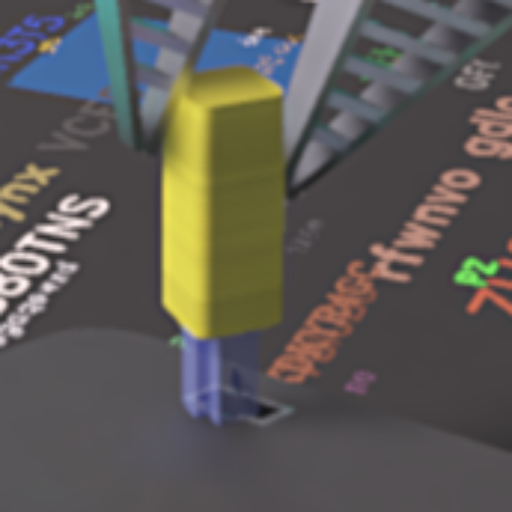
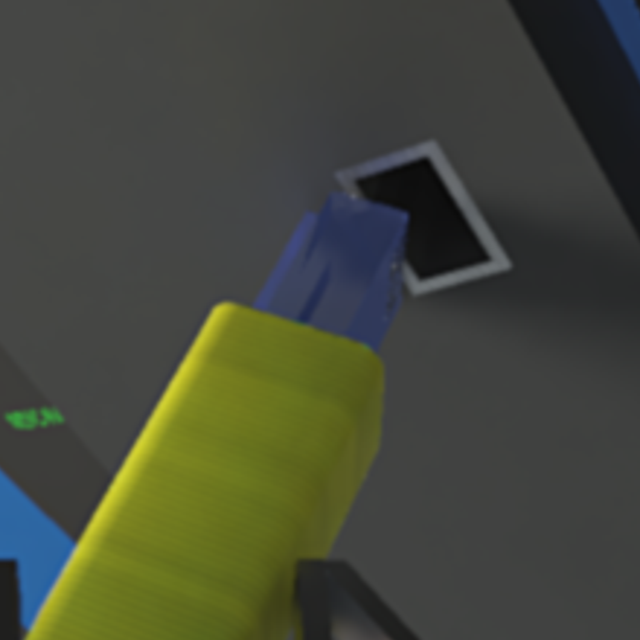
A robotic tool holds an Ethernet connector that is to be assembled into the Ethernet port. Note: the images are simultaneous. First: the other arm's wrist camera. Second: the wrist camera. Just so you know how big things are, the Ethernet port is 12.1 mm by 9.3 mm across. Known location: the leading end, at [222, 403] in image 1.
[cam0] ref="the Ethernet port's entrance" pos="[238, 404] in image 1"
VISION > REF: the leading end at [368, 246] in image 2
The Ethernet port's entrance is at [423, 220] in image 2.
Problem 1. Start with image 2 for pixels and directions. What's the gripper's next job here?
Swing the Ethernet connector's rear end 9 degrees right and 8 degrees closer to the camera, pivoting on its leading end. Roll it 32 degrees counterclockwise, as seen from its rear end. Move the Ethernet connector 3.9 mm right and 3.3 mm closer to the camera. Then guide it straight in.
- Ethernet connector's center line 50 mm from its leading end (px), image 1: [224, 94]
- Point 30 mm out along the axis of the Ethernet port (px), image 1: [262, 214]
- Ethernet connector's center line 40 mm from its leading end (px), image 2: [168, 625]
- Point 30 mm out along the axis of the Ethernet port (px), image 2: [355, 485]
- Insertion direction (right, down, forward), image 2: [0.27, -0.70, 0.66]
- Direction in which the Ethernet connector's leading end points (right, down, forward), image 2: [0.43, -0.73, 0.53]
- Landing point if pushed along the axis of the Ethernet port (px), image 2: [371, 236]
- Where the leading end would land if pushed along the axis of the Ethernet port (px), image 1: [221, 412]

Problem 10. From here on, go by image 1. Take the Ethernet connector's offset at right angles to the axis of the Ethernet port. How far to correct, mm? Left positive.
-2.5 mm
